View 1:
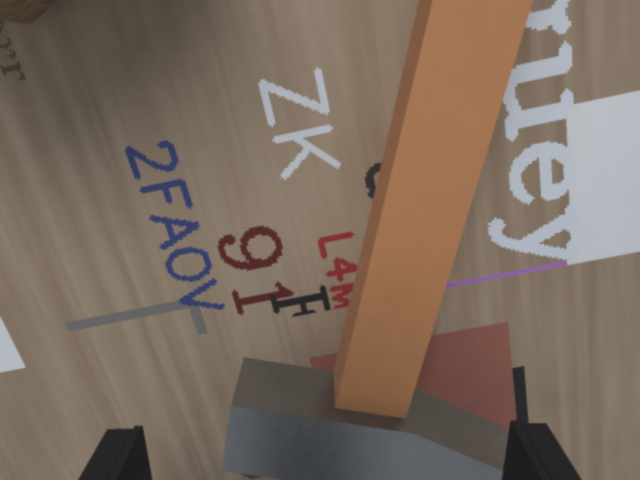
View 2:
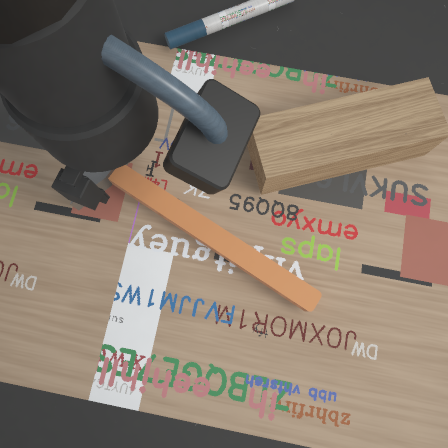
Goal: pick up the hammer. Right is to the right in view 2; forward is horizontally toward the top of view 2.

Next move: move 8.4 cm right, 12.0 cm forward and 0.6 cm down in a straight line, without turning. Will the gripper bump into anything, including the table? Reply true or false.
false
